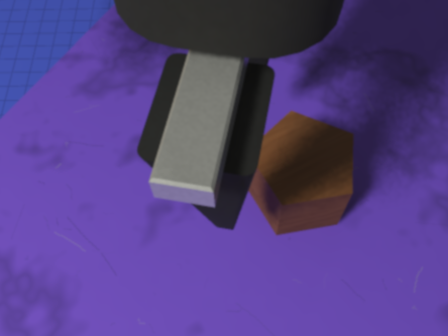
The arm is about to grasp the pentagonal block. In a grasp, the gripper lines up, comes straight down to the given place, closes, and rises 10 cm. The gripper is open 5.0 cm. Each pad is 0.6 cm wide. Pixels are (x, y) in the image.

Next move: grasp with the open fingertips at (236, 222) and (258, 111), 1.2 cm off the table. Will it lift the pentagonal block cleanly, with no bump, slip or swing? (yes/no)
no
